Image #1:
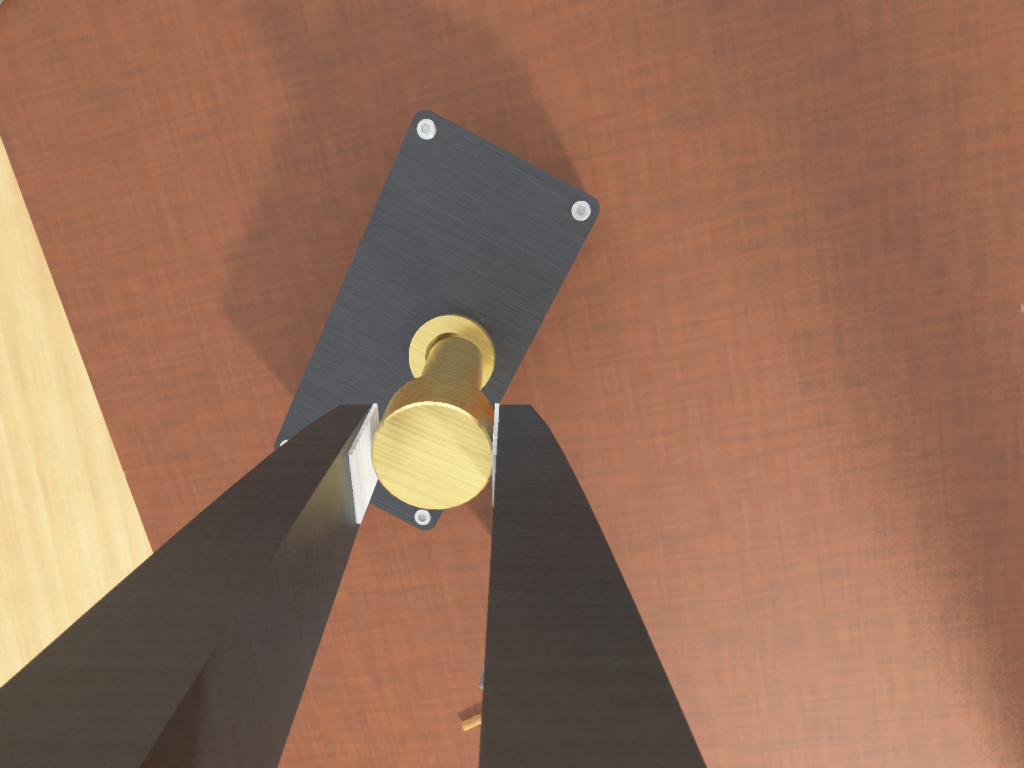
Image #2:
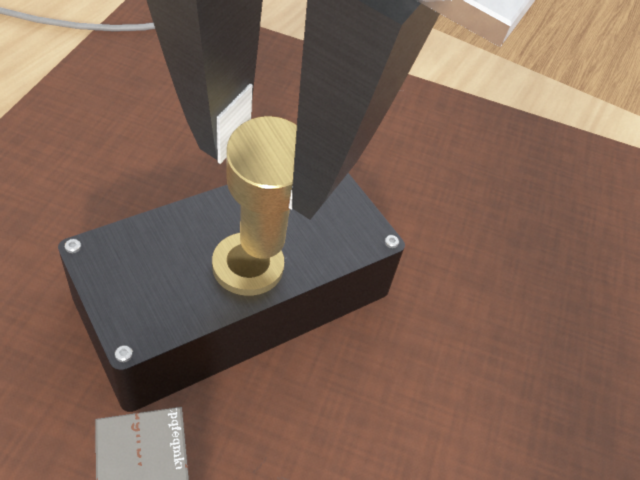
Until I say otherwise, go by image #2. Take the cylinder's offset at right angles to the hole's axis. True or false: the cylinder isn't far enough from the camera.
True
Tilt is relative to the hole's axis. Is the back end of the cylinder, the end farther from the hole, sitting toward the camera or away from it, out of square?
Toward the camera
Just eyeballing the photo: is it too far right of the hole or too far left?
It's too far right.
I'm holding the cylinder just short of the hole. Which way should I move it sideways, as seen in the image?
Left.
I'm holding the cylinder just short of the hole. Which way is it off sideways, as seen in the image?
Right.
